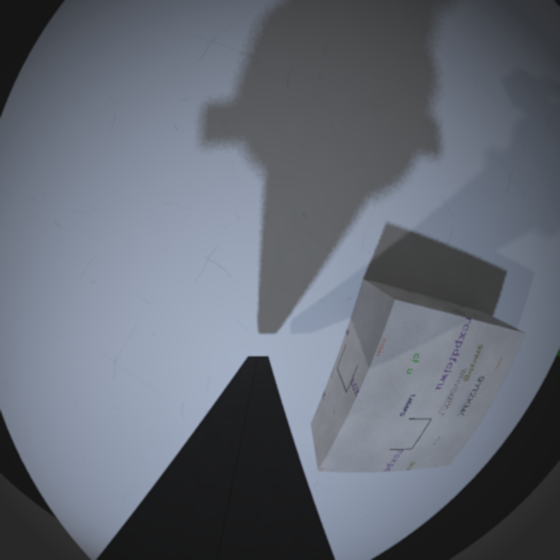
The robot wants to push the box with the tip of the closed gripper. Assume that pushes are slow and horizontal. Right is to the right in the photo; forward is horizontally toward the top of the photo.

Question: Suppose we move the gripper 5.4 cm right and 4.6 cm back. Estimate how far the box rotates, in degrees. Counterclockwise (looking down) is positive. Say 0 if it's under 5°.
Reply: 22

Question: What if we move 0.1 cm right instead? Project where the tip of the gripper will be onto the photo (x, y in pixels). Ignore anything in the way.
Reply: (260, 361)

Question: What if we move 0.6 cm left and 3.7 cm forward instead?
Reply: (243, 288)
